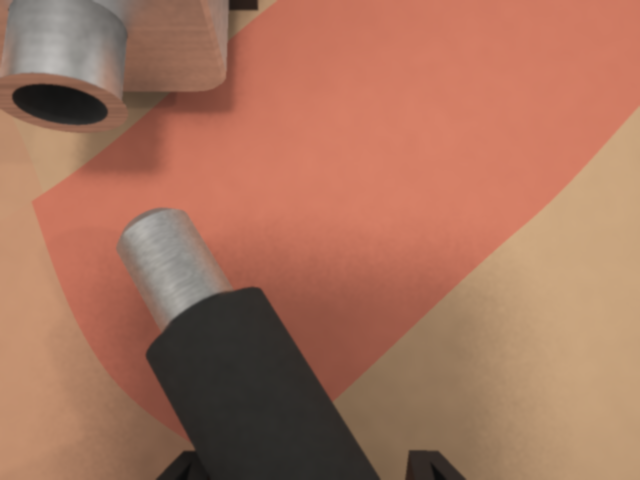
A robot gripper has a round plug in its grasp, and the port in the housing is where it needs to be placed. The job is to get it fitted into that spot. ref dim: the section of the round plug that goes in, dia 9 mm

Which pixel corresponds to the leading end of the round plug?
[147, 224]

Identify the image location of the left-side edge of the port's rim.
[12, 98]

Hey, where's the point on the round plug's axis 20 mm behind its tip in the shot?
[233, 371]

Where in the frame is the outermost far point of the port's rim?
[62, 123]

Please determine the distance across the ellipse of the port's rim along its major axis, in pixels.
97

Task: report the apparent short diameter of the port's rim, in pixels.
38

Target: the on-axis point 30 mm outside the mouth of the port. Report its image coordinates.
[29, 397]

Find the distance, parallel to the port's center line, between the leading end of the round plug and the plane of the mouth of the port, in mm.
10.6 mm

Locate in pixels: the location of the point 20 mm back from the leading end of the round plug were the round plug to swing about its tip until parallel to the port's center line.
[136, 402]

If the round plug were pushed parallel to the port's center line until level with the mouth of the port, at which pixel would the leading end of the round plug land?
[153, 139]

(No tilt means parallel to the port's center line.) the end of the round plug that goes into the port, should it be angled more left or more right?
right

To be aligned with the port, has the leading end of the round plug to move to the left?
yes

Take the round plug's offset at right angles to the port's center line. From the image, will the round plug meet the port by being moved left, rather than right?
Yes

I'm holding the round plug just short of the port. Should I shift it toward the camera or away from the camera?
I should shift it toward the camera.

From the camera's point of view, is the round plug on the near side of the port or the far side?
The far side.

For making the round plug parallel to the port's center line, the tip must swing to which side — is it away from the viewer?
no

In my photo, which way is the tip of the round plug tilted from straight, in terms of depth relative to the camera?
Away from the camera
